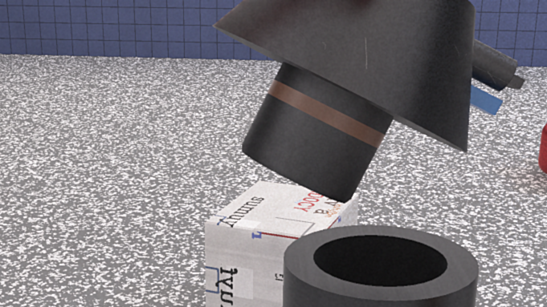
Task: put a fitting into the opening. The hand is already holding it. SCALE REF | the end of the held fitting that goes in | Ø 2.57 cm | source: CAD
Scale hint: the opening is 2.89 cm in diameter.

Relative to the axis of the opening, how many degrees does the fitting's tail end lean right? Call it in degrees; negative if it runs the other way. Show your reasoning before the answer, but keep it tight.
Bottom at [293, 176]
30 mm back along its center line: [360, 46]
If it were straight, that would be at [296, 32]
The difference has a component of 63.8 px right
At about 5.01 px/mm, that's 63.8 / 5.01 = 12.7 mm
Its tail end leans asin(12.7 / 30) = 25° that way, so its bottom points left
Answer: 25
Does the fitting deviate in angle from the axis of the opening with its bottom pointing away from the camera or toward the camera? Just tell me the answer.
Toward
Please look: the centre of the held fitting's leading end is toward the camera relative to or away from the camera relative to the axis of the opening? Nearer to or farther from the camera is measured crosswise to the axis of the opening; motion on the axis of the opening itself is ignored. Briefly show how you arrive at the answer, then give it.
Bottom at [293, 176], opening at [379, 259]
Gap along the axis ≈ 19.4 mm
Pushed straight in, it lands at [291, 261]
Its miss has a component of 6.2 px toward the camera
Scale that way ≈ 1.79 px/mm
Offset = 6.2 / 1.79 = 3.5 mm
Answer: Toward
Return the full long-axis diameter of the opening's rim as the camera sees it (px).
134
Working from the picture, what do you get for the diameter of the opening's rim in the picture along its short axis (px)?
51
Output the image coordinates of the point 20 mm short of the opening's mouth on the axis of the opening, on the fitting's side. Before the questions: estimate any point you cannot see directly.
[384, 171]
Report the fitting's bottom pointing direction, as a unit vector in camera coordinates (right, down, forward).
[-0.44, 0.88, 0.17]
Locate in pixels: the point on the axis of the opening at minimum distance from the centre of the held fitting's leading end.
[384, 174]
